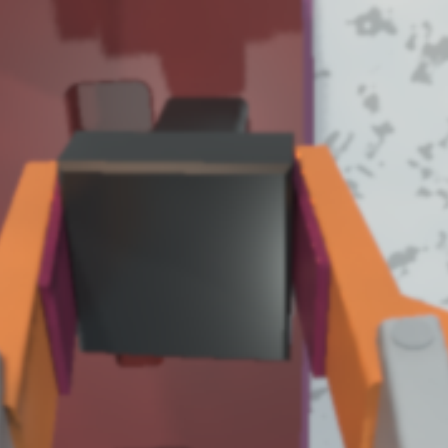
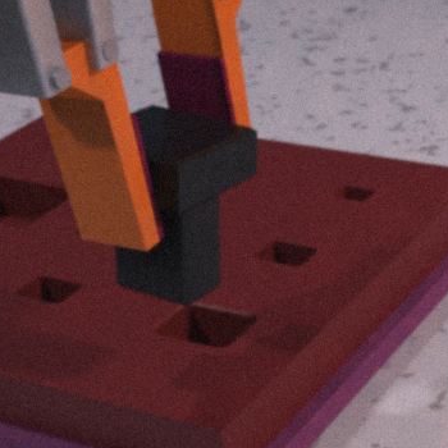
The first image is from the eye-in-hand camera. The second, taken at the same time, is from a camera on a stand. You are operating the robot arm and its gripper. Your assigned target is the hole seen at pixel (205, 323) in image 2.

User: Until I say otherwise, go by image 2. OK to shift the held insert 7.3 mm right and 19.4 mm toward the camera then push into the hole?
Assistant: No. That move goes the wrong way. Swing the held insert's back end 8 degrees left and 3 degrees toward the camera, pivoting on its leading end. Shift the held insert 7.3 mm right and 19.4 mm away from the camera. Then slide it straight in.
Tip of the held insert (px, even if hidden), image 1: (208, 154)
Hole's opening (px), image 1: (112, 137)
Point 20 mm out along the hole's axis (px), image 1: (105, 184)
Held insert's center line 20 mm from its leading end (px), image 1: (194, 204)
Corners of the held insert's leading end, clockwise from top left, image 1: (168, 99), (244, 99), (247, 206), (174, 205)
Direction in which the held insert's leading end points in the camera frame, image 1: [0.12, -0.36, 0.93]
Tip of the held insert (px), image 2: (168, 286)
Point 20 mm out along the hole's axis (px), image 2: (193, 259)
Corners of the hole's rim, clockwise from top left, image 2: (150, 331), (186, 301), (259, 316), (224, 347)
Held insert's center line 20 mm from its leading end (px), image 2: (166, 211)
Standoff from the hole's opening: 23.8 mm
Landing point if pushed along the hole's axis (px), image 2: (184, 366)
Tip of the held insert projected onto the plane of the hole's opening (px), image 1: (205, 100)
